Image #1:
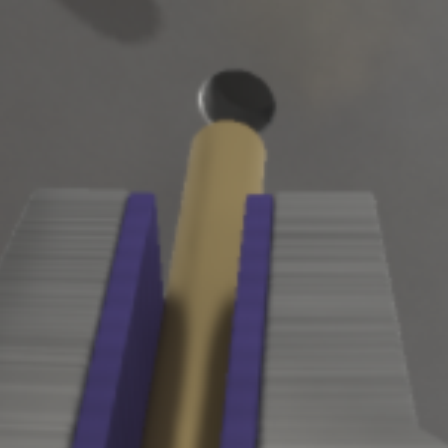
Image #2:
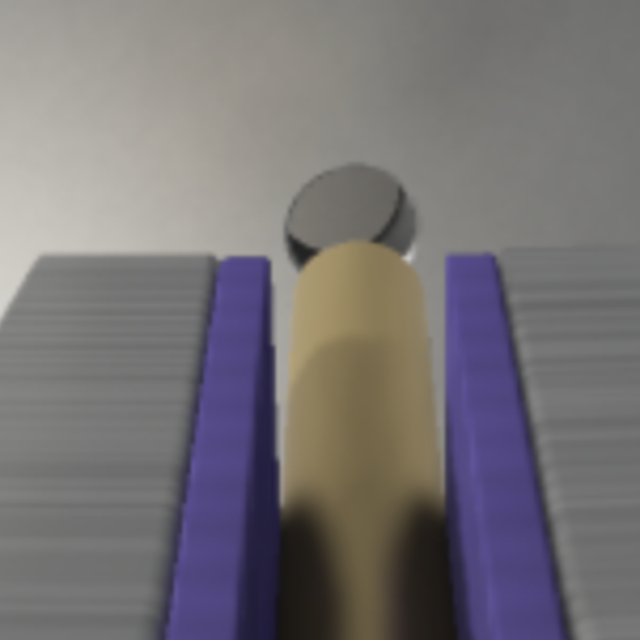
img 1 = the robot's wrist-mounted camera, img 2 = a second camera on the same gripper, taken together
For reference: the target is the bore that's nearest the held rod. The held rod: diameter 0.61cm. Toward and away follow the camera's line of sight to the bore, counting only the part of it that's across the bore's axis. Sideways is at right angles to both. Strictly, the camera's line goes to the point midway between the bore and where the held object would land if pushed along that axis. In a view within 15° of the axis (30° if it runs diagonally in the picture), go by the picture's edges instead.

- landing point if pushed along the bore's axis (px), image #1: [250, 104]
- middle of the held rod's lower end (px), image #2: [358, 303]
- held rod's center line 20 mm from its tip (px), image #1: [208, 303]
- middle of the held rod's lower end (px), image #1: [227, 153]
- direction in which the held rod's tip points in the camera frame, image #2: [-0.05, -0.24, 0.97]
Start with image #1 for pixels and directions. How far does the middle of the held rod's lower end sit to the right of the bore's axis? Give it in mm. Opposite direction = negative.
+1.0
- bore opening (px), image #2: [353, 230]
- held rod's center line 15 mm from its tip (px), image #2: [361, 454]
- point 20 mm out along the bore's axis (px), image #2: [434, 414]
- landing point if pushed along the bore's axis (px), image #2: [330, 233]
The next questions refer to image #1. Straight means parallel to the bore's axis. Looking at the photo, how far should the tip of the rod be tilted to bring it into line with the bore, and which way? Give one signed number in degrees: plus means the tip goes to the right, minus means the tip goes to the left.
8.9°
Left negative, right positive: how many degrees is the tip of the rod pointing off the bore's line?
-8.9°
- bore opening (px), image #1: [237, 104]
